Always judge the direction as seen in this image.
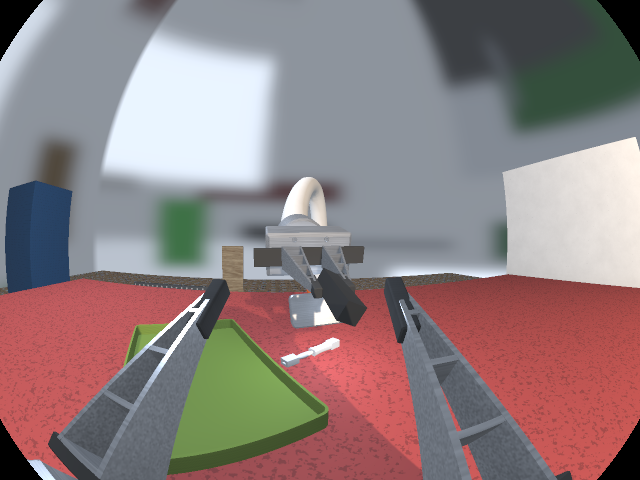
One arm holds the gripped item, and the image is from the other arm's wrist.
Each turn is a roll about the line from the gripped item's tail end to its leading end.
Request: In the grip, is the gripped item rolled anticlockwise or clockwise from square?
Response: clockwise

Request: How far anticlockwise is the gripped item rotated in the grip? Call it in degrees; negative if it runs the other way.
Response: -27
